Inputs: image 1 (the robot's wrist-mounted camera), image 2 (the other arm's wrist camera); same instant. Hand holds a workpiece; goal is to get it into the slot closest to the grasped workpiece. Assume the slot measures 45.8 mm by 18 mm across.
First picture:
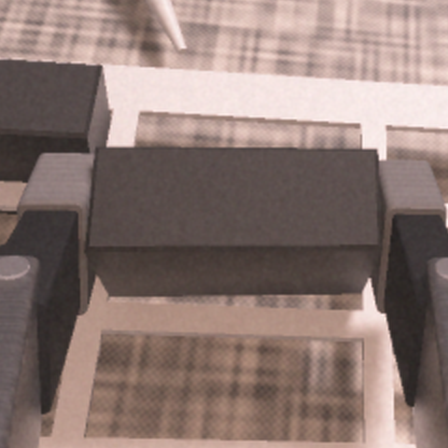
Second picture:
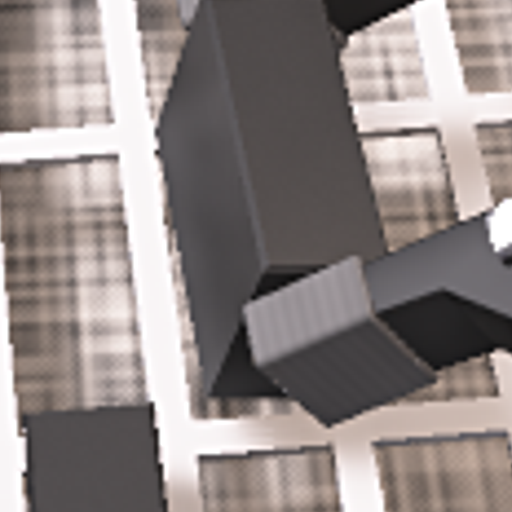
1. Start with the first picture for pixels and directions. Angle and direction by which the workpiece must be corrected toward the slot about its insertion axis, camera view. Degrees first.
3° clockwise
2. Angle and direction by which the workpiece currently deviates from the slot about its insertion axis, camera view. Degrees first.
3° counterclockwise
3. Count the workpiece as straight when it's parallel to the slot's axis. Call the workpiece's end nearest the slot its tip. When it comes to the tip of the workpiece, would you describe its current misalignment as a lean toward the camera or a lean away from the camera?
Away
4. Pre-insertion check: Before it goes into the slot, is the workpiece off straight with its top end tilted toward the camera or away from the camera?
Its top end is tilted 11° toward the camera.
